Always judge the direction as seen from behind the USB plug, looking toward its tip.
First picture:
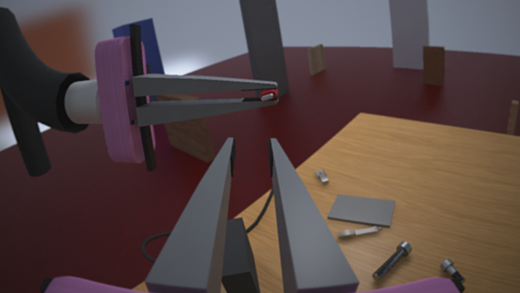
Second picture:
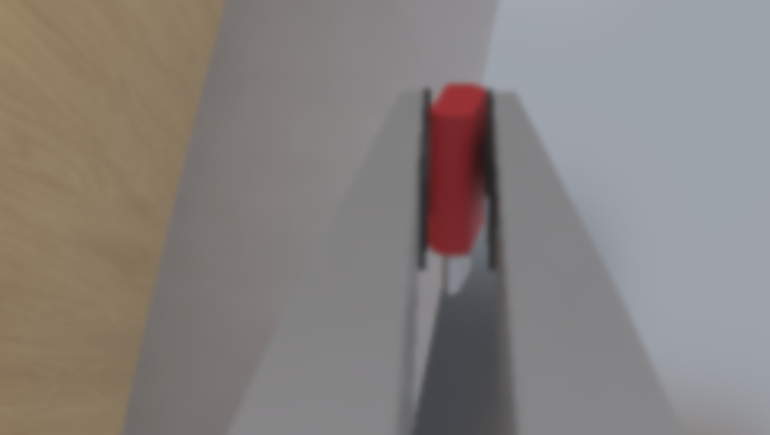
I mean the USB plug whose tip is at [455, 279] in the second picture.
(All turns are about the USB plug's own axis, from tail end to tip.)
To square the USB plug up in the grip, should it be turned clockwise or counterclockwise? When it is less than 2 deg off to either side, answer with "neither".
counterclockwise
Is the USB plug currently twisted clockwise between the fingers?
yes
